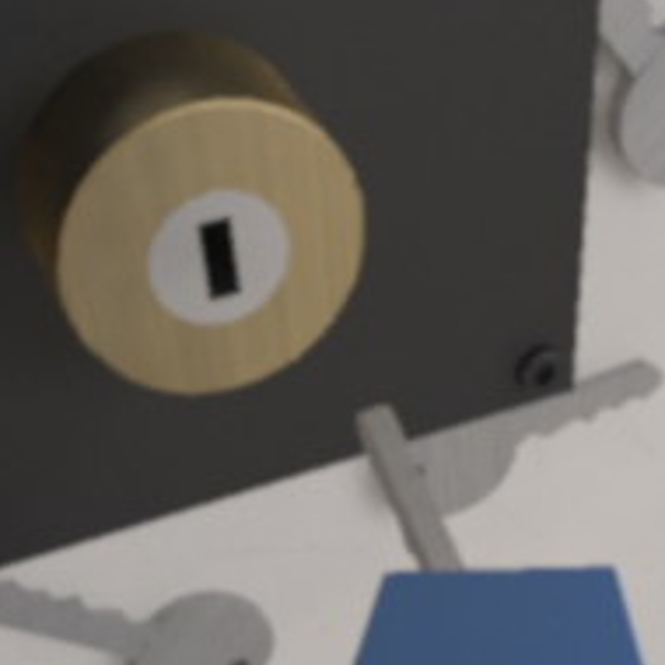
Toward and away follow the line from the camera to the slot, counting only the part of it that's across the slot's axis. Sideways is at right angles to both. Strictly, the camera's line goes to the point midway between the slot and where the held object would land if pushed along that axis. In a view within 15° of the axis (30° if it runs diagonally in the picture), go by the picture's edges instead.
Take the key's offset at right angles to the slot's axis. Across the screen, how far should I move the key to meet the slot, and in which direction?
3 mm to the left
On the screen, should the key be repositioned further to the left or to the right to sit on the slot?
It should be repositioned further to the left.
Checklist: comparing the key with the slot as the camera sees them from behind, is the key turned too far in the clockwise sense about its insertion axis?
No
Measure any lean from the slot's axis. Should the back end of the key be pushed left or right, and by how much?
Right, 7°
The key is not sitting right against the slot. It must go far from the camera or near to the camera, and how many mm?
Near to the camera, by 9 mm.
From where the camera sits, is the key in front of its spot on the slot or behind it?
behind
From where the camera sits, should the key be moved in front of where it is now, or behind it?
in front
